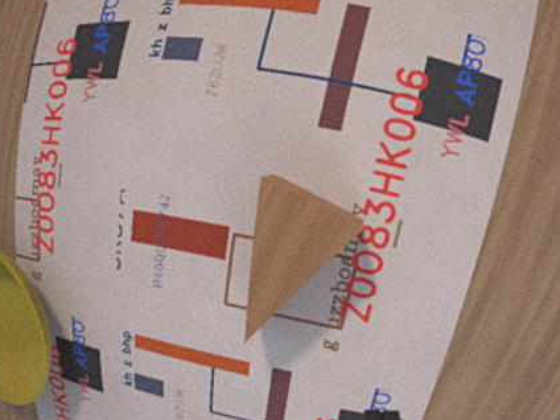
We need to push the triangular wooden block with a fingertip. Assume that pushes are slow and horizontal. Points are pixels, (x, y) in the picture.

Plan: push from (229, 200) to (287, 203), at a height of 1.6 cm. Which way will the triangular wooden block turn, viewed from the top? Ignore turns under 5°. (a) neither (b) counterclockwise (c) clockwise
c

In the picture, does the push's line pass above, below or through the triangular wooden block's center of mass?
Above it

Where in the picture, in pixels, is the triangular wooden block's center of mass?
(292, 245)
